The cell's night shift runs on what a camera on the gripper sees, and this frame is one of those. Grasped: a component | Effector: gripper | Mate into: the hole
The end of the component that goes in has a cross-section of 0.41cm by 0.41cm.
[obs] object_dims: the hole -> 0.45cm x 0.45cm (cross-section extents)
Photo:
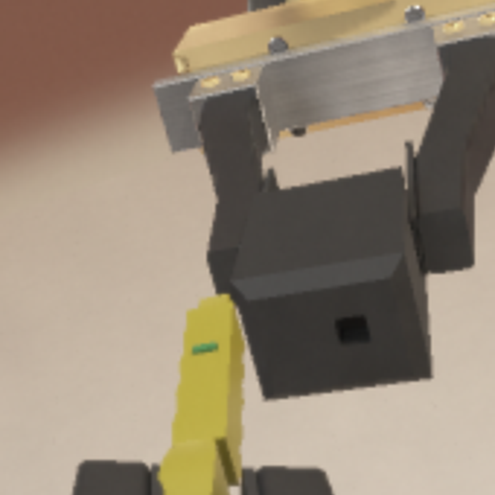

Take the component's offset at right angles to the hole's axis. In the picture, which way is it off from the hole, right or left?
left
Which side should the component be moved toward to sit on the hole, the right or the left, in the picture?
right
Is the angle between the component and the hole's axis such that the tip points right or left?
left
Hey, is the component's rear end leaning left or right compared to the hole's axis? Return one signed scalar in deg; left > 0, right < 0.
-6
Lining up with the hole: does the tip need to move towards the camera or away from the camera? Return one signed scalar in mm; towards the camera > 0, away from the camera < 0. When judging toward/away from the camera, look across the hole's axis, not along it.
-6.2
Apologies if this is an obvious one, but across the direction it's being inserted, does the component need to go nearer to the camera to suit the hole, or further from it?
further
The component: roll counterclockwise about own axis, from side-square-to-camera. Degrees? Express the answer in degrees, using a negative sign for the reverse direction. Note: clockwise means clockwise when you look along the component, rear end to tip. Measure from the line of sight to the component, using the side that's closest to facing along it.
18
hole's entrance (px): [352, 330]
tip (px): [217, 308]
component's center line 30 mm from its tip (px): [207, 445]
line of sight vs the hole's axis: 29 deg
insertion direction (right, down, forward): [0.21, -0.38, 0.90]
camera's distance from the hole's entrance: 16.2 cm
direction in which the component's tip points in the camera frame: [0.11, -0.39, 0.91]
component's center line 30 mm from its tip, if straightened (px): [178, 440]
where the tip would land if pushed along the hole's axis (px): [228, 269]
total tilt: 6 deg
